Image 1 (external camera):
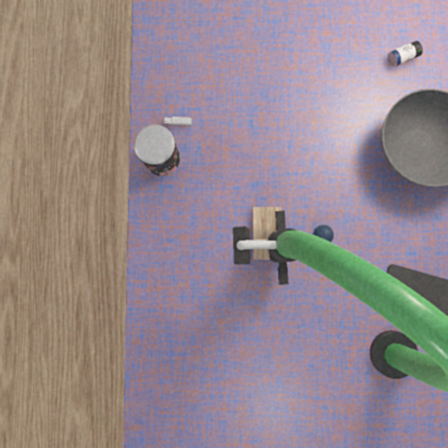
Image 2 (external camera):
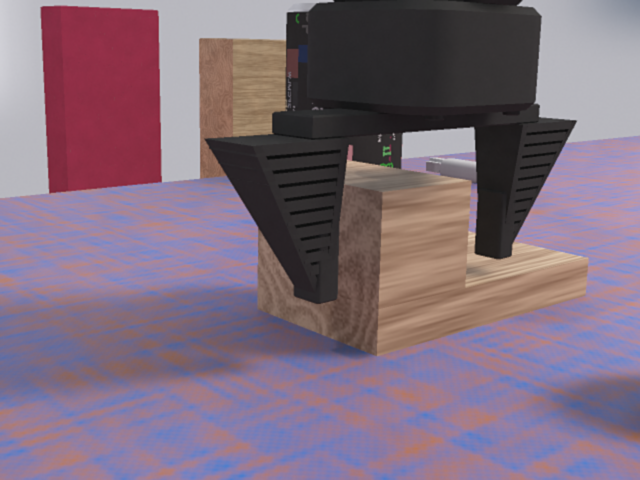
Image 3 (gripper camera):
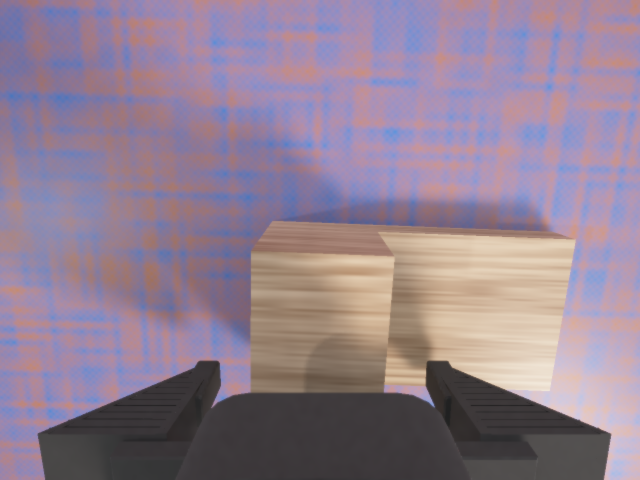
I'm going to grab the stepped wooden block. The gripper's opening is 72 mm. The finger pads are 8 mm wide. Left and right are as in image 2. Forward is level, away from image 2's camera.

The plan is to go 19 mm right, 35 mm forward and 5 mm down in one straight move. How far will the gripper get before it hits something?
About 16 mm
